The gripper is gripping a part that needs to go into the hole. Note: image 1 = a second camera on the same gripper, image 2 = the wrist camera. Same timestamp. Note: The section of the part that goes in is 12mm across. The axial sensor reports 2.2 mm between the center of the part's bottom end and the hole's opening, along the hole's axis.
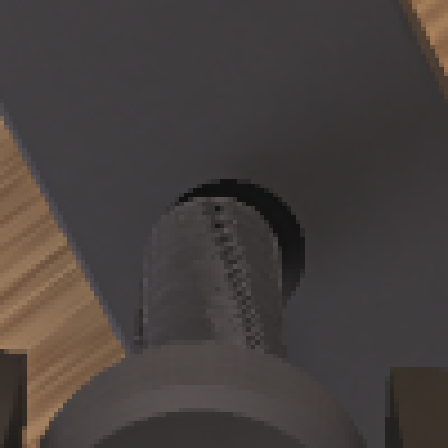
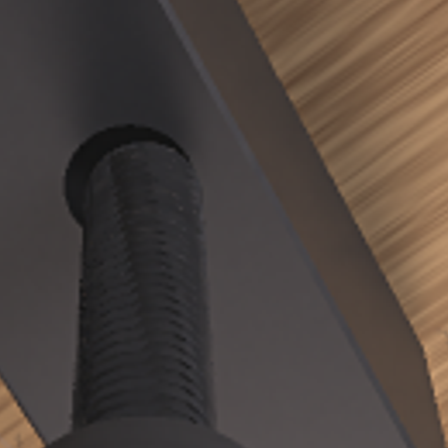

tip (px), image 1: [213, 260]
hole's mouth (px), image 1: [229, 253]
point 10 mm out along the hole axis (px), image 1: [228, 284]
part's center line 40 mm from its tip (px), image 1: [207, 400]
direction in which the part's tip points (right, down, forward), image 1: [-0.01, -0.26, 0.96]
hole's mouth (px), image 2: [129, 186]
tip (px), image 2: [143, 195]
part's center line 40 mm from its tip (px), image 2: [144, 393]
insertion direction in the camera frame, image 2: [0.00, -0.53, 0.85]
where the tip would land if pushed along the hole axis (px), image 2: [143, 186]
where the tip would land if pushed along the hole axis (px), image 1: [213, 253]
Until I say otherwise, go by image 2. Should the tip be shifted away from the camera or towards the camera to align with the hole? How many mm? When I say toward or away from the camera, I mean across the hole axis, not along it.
0 mm
